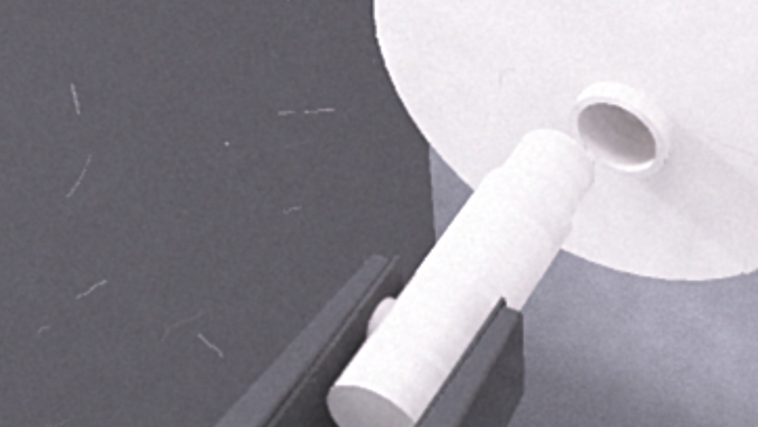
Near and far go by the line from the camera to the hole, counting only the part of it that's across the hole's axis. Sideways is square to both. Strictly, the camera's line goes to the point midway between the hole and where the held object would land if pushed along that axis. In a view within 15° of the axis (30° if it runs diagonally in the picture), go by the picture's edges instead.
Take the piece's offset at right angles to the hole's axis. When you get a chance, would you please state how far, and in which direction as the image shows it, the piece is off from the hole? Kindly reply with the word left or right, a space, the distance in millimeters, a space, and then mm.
left 4.8 mm
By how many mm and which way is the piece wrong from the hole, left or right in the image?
4.8 mm left
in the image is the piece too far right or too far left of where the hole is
too far left
